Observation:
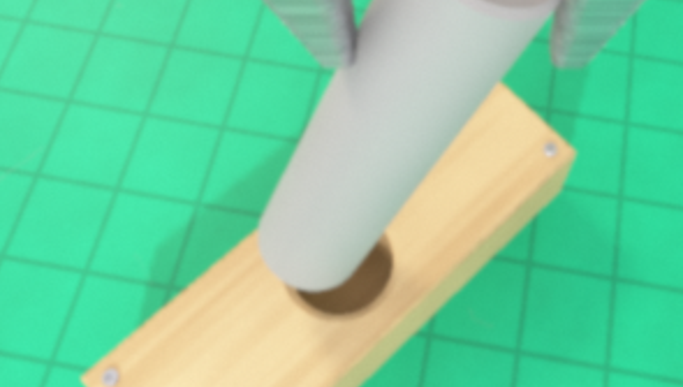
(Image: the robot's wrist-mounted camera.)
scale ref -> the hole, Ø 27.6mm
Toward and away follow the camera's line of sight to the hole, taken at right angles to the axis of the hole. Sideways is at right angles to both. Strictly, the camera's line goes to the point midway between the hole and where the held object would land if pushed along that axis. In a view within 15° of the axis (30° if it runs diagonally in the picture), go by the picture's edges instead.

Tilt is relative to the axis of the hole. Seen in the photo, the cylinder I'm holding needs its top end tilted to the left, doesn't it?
Yes

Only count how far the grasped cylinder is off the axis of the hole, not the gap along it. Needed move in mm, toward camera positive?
4 mm

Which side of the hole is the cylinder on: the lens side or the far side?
the far side

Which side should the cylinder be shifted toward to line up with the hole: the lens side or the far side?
the lens side

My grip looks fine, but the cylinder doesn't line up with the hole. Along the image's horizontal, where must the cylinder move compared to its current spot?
To the right of it.

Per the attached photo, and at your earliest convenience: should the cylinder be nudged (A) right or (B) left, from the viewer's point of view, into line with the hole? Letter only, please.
A
